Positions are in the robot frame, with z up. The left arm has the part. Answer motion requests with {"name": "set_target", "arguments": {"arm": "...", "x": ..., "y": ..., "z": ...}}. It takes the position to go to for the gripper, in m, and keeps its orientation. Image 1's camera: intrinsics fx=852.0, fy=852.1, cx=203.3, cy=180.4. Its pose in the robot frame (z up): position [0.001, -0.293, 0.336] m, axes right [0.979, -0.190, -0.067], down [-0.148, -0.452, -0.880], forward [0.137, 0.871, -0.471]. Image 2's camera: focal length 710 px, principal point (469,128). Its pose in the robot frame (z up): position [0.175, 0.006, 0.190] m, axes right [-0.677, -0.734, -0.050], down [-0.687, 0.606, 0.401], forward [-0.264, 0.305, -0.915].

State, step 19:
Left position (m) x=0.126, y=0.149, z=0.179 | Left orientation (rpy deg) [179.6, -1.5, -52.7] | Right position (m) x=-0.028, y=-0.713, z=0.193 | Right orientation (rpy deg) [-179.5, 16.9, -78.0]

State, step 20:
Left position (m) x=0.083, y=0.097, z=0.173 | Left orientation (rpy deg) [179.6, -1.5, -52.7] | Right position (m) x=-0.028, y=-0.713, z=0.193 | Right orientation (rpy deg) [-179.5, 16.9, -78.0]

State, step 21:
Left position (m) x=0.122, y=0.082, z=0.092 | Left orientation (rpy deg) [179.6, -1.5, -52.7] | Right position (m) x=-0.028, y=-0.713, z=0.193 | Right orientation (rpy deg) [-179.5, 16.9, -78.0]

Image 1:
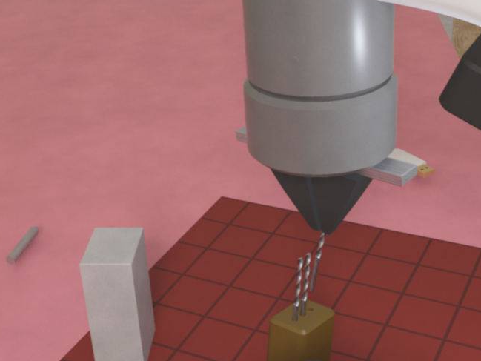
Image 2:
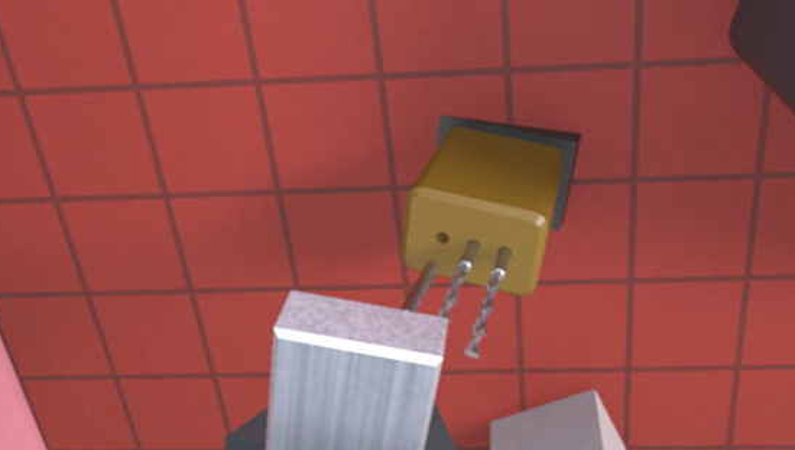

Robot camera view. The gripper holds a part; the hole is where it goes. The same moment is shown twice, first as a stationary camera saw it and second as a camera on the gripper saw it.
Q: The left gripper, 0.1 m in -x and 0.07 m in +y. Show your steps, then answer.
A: Now at x=0.122, y=0.082, z=0.092
Move by x=-0.100, y=0.070, z=0.000
x: 0.122 - 0.100 = 0.022
y: 0.082 + 0.070 = 0.152
z: 0.092 + 0.000 = 0.092
Answer: {"name": "set_target", "arguments": {"arm": "left", "x": 0.022, "y": 0.152, "z": 0.092}}

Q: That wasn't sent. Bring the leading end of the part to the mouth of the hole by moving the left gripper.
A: {"name": "set_target", "arguments": {"arm": "left", "x": 0.121, "y": 0.081, "z": 0.080}}
